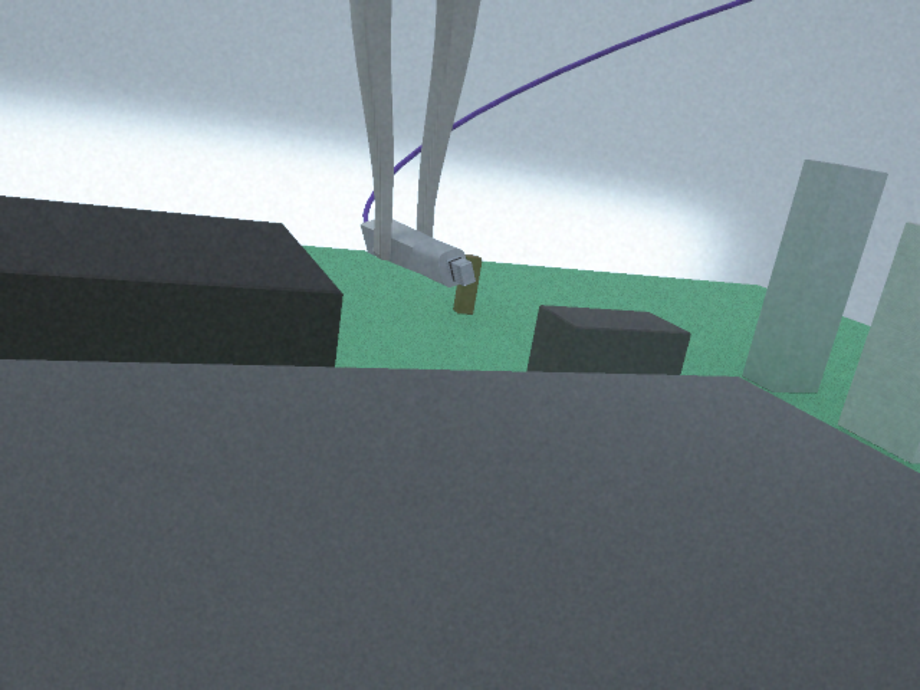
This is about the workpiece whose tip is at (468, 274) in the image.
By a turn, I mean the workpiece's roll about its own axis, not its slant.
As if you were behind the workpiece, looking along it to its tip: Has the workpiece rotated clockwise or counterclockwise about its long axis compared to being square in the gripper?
Clockwise
